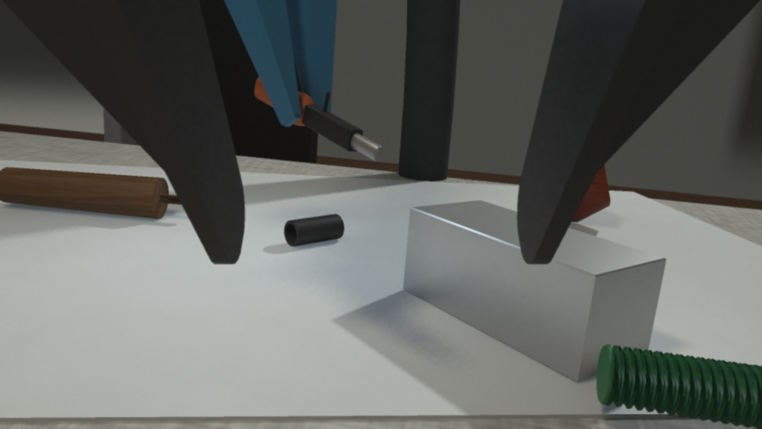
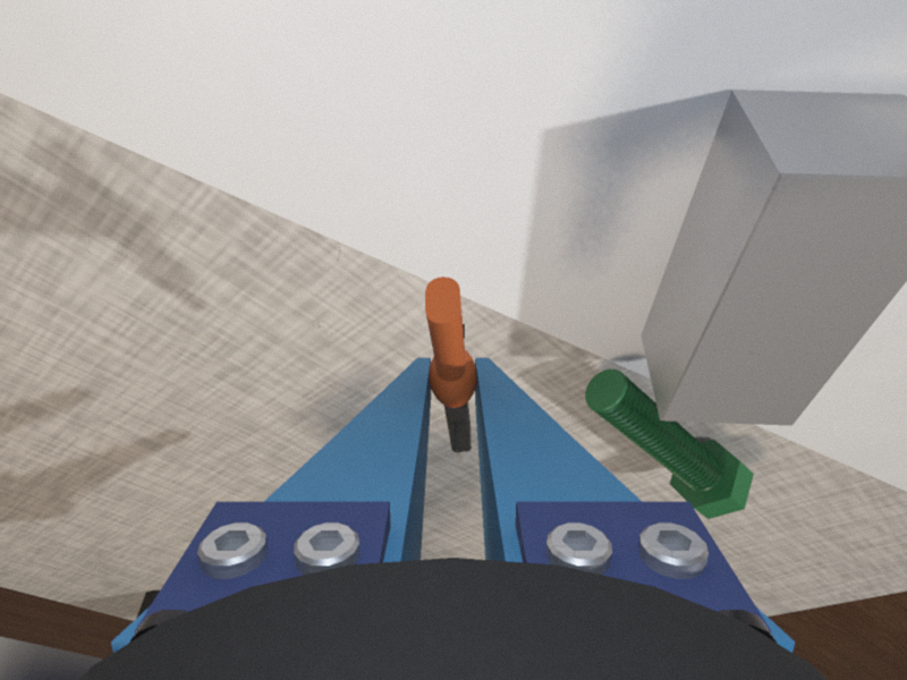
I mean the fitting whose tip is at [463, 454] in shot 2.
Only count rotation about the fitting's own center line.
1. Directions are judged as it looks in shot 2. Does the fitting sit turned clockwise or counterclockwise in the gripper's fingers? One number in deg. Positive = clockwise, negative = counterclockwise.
-0.6
